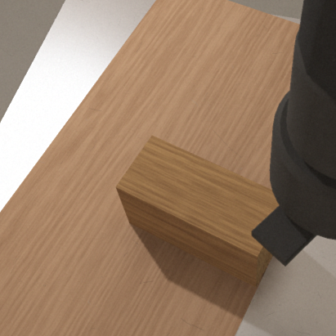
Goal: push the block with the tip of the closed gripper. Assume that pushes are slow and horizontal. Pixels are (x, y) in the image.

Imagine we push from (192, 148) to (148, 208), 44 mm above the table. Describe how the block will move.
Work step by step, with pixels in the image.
In the image, it goes mostly down.
The center of mass is at (203, 211).
The push's line passes left of the center of mass.
Pushing down, left of the center of mass, turns it counterclockwise.
Answer: It slides, and turns counterclockwise by about 45° (seen from above).
